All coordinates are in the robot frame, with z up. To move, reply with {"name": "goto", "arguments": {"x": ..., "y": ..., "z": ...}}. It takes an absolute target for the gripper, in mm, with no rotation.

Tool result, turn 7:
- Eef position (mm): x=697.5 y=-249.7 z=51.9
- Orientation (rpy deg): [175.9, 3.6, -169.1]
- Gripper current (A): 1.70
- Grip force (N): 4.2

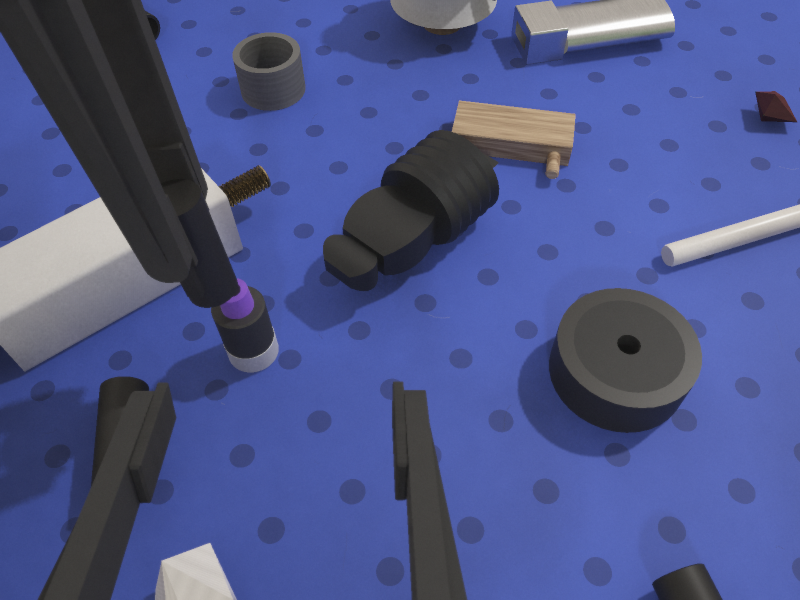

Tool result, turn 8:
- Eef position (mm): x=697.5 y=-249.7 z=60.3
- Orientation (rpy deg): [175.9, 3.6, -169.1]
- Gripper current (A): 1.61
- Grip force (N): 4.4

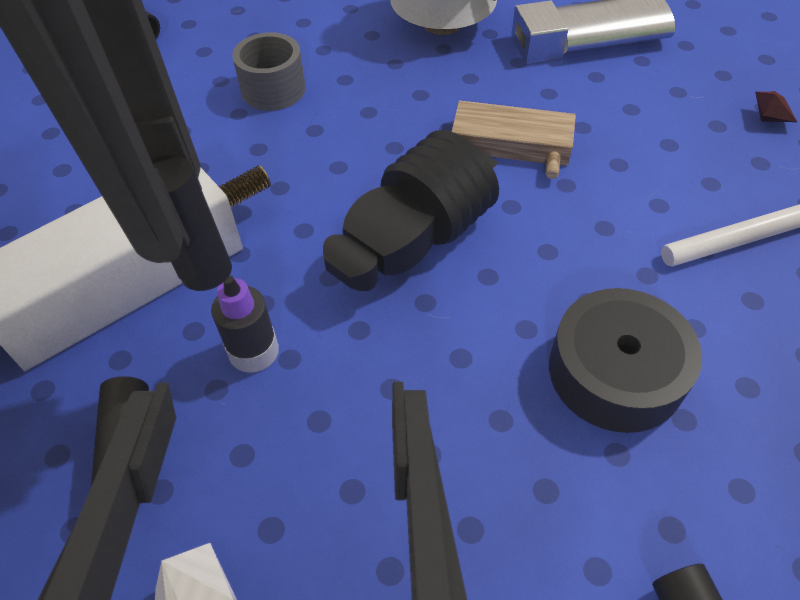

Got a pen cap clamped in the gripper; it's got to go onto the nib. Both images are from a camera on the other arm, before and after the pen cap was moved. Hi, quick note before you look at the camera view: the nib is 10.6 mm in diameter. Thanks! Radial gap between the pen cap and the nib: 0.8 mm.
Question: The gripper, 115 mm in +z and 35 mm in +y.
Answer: {"name": "goto", "arguments": {"x": 697.5, "y": -214.7, "z": 175.3}}
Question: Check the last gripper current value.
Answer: 1.61 A
